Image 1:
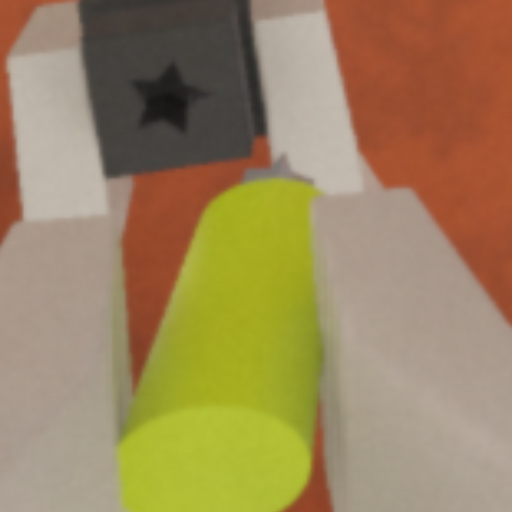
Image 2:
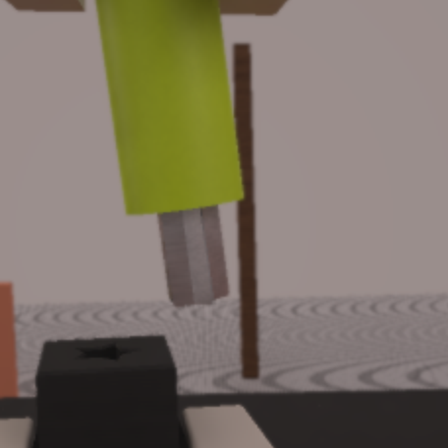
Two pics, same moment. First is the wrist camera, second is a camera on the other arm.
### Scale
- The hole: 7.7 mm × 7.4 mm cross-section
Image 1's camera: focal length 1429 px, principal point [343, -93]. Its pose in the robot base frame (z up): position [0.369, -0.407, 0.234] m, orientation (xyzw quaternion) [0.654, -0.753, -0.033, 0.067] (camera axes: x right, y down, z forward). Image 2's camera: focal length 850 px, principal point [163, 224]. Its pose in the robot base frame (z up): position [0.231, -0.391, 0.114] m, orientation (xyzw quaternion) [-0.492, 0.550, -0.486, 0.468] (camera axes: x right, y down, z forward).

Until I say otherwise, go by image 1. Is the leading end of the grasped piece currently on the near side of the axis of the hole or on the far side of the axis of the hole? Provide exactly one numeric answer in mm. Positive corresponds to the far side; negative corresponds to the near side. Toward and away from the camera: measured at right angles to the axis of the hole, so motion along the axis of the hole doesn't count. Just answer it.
5.6
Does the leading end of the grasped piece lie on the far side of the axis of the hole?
yes
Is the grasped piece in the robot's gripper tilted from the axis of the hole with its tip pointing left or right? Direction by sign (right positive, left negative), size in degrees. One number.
6
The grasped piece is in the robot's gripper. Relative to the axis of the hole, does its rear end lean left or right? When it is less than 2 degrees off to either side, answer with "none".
left
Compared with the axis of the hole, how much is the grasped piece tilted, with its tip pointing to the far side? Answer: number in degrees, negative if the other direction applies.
-1
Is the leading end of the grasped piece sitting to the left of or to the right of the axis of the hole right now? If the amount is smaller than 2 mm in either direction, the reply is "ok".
right
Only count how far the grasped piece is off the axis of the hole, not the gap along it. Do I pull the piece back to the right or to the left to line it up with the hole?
left
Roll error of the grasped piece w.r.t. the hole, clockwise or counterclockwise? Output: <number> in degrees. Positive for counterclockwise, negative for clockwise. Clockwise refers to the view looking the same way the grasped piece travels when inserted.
1
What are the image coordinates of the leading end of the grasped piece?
[279, 184]
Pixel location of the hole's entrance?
[167, 99]
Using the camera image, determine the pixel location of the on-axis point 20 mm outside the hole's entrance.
[152, 163]
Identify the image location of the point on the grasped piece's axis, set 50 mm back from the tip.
[211, 457]
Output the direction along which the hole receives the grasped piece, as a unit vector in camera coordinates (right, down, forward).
[-0.06, -0.15, 0.99]
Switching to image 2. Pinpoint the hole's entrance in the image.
[105, 351]
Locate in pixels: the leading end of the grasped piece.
[197, 300]
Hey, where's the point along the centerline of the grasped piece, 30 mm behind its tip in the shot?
[160, 24]
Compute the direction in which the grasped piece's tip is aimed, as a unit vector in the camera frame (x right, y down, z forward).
[0.14, 0.99, 0.10]
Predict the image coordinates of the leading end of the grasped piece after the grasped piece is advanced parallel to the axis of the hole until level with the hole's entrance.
[199, 364]
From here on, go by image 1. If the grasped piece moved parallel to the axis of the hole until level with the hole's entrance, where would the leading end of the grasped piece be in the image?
[278, 160]
